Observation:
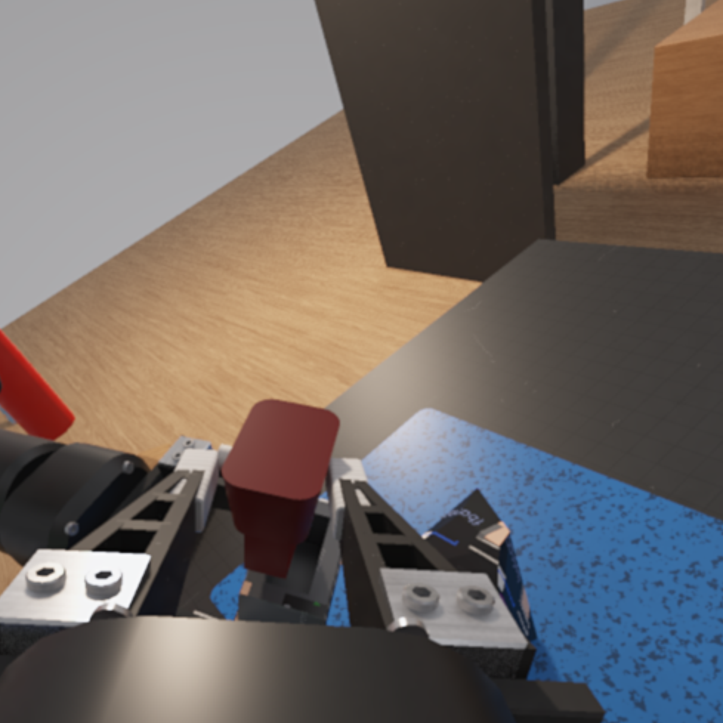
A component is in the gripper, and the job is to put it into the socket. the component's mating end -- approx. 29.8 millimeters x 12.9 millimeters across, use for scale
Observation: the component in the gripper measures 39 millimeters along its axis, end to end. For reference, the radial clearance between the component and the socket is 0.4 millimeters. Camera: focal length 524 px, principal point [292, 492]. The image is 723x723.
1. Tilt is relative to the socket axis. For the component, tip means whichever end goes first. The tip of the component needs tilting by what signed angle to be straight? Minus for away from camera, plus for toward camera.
-4.6°

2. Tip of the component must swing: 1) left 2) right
1

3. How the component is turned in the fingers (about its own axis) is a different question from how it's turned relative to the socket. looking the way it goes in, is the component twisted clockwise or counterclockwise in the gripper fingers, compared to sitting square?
clockwise

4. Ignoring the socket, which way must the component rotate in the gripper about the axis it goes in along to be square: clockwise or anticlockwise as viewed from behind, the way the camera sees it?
anticlockwise

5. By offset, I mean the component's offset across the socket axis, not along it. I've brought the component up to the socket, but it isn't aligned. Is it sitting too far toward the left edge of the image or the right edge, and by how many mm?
The left edge, 8 mm

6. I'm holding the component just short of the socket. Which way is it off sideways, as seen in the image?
Left.

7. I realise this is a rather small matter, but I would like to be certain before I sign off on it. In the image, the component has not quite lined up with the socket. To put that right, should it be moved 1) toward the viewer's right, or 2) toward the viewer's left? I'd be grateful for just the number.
1
